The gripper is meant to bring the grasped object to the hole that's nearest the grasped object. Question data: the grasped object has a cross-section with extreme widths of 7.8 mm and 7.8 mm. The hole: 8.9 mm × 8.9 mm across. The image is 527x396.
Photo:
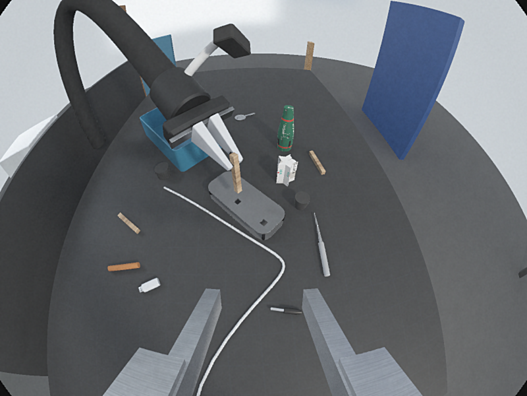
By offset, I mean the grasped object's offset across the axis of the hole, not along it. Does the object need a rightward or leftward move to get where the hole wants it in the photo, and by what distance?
Leftward, 2.8 mm
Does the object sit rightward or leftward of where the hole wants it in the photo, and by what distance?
Rightward, 2.8 mm
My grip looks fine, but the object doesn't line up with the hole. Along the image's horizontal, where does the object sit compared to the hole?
To the right of it.
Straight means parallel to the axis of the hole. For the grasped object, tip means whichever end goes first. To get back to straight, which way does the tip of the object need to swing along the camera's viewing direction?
Away from the camera
